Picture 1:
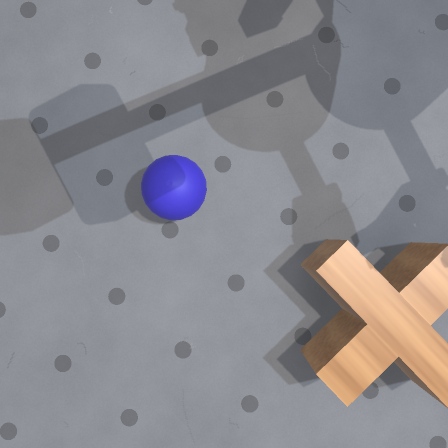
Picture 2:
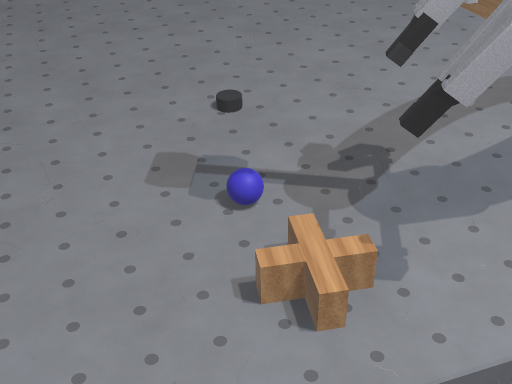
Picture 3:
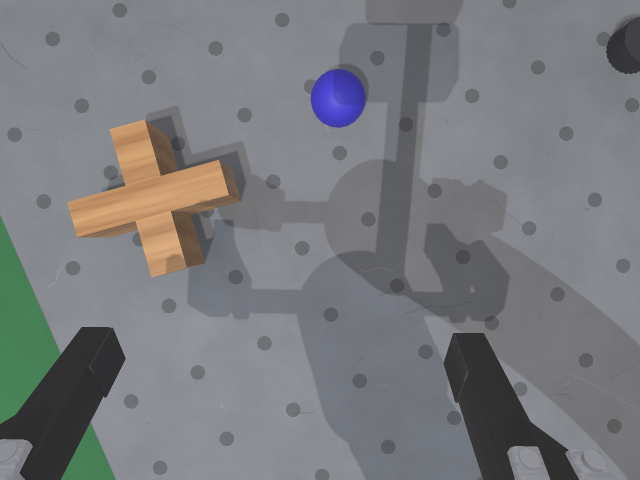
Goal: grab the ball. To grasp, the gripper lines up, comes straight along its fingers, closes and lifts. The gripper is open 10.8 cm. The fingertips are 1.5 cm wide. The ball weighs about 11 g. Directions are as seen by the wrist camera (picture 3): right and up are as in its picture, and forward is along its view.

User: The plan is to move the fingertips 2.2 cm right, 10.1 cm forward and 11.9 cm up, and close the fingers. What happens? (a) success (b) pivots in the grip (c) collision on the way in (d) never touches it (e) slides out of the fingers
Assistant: a
